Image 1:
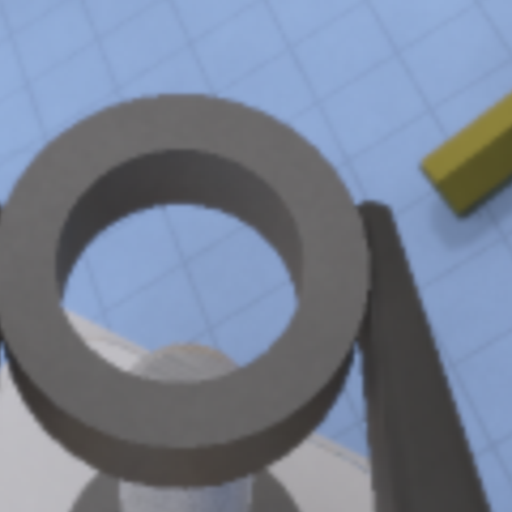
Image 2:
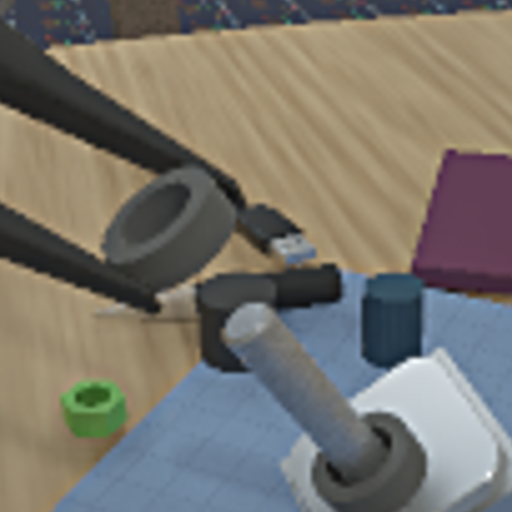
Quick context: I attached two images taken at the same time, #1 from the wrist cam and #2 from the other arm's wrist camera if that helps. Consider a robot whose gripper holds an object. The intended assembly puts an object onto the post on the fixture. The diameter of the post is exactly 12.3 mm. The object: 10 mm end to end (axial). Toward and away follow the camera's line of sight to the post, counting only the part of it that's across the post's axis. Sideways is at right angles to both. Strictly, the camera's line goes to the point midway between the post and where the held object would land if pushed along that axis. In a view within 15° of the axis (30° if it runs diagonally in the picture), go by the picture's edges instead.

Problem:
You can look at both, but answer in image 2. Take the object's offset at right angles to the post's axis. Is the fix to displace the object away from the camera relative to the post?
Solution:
No

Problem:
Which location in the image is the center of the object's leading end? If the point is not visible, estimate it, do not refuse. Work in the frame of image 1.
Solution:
x=179, y=313

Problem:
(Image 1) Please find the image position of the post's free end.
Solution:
x=186, y=407

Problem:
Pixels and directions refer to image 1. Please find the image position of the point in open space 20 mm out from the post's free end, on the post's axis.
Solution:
x=187, y=322

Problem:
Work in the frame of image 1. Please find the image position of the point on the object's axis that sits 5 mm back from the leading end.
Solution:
x=179, y=288

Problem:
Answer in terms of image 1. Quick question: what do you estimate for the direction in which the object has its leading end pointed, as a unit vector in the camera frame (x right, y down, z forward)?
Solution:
[0.00, 0.51, 0.86]

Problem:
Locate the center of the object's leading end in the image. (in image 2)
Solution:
x=182, y=246

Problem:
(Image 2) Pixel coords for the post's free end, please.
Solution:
x=244, y=320

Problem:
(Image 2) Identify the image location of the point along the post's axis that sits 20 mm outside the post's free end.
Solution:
x=191, y=258

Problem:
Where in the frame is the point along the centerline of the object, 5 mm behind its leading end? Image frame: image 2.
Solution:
x=168, y=230

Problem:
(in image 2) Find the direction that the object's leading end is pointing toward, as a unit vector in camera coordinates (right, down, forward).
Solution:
[0.56, 0.62, 0.56]

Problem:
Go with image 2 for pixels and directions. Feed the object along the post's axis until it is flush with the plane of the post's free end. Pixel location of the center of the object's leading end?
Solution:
x=244, y=318

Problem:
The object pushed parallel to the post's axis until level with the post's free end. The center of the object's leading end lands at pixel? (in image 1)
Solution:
x=179, y=413
